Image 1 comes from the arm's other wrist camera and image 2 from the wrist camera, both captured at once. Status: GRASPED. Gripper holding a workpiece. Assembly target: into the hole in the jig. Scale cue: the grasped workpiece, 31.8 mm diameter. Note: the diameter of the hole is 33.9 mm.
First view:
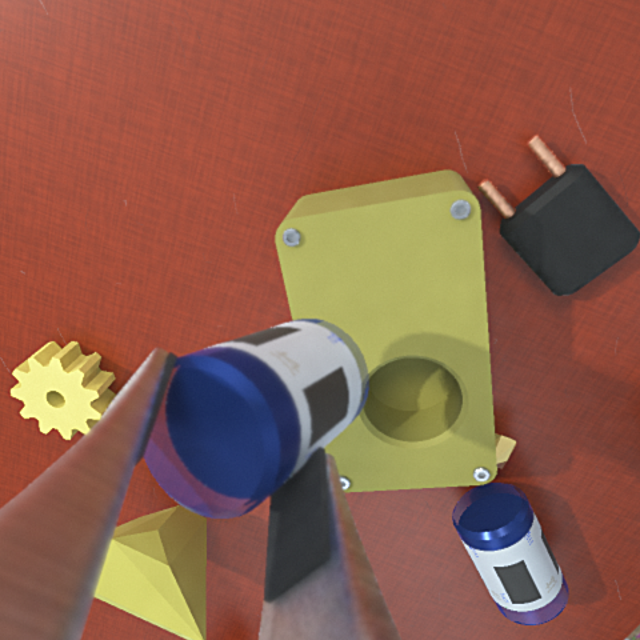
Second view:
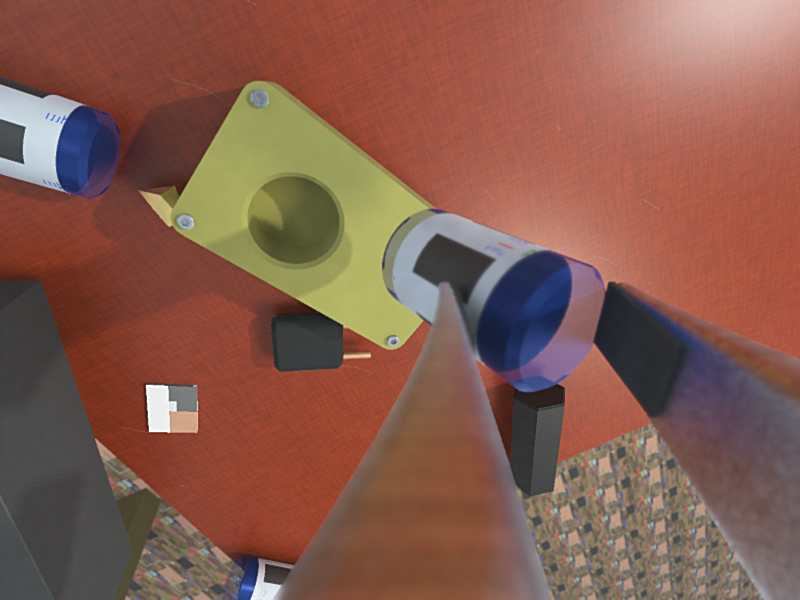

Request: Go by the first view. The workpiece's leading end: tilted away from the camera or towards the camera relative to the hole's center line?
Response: away

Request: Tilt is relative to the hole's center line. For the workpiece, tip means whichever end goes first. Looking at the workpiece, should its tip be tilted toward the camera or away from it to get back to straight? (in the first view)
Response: toward

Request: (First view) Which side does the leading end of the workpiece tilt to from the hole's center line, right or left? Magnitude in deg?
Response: 16° right

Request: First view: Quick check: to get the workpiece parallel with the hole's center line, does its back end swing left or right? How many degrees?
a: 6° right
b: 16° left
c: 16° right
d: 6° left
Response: c

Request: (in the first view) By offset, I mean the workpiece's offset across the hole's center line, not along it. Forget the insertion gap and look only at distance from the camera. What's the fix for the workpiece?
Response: Move it away from the camera.

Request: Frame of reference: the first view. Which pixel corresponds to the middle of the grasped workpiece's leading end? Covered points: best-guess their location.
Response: (314, 375)

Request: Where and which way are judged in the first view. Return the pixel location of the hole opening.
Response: (411, 404)

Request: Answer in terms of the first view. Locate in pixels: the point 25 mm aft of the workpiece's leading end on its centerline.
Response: (272, 399)

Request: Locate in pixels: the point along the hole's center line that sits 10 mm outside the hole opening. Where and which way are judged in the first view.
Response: (412, 420)

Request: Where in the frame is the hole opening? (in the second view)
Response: (294, 223)

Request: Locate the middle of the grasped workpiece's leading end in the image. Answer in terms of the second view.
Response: (422, 257)

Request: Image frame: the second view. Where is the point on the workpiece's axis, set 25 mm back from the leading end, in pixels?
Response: (474, 285)

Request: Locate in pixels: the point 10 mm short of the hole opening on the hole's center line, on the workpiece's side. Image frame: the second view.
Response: (293, 231)

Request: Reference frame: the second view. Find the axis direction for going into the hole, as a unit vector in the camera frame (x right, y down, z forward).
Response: [-0.18, -0.45, 0.87]

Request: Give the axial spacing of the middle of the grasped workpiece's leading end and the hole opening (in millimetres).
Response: 35.3

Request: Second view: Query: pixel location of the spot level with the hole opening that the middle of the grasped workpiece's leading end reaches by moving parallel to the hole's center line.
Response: (401, 224)

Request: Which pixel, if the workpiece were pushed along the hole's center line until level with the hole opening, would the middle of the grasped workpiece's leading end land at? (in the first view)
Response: (327, 323)
